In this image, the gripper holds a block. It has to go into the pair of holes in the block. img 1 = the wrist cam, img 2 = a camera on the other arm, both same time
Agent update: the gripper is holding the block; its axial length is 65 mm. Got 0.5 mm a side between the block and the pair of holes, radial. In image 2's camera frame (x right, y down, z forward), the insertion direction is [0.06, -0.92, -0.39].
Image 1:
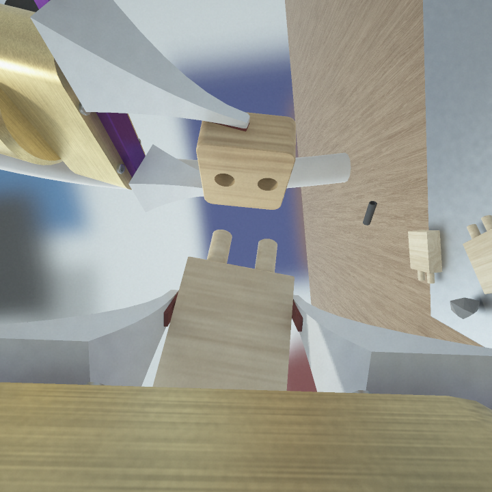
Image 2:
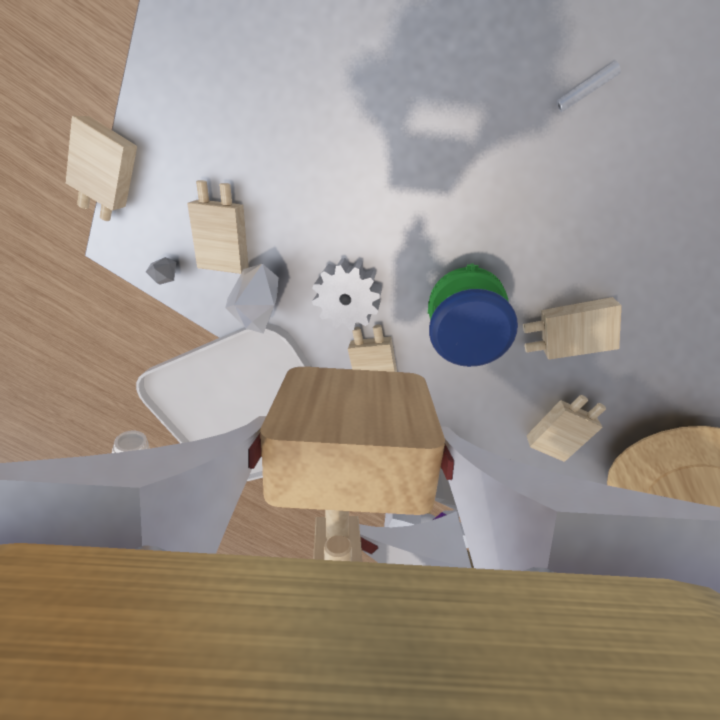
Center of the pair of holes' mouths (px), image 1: (246, 182)
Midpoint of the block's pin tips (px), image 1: (245, 238)
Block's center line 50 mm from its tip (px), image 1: (221, 379)
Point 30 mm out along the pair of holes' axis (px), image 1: (239, 247)
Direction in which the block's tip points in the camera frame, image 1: [0.15, -0.89, 0.44]
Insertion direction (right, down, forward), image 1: [0.08, -0.91, 0.40]
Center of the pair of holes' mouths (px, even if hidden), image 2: (352, 457)
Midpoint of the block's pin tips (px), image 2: (337, 519)
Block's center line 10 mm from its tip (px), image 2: (337, 546)
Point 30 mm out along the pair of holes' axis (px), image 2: (347, 540)
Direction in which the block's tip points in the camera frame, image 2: [0.02, -0.95, -0.32]
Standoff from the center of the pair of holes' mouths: 24.2 mm
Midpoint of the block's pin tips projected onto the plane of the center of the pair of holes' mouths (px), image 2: (340, 452)
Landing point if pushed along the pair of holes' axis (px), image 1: (250, 187)
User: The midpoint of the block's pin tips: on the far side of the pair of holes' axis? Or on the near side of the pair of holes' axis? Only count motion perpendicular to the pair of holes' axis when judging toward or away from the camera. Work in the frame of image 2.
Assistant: Far side
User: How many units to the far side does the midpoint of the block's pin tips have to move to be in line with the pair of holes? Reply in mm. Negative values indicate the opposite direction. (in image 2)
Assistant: -2.0
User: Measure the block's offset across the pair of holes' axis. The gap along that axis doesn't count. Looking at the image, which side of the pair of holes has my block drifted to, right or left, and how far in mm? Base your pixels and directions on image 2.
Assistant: Left, 3.2 mm
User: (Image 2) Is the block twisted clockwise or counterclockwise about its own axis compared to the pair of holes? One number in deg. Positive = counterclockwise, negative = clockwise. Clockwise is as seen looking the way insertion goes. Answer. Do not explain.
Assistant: -5
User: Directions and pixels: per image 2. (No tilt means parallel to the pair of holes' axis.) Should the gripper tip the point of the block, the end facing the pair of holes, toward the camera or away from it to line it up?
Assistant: Toward the camera
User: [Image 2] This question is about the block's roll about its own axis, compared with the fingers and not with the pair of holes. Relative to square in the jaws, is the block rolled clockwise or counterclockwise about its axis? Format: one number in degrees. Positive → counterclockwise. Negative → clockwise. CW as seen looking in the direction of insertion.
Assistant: -5
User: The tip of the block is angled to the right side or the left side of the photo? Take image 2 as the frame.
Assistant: It is angled to the left side.
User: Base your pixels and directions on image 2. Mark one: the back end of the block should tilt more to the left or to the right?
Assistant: left
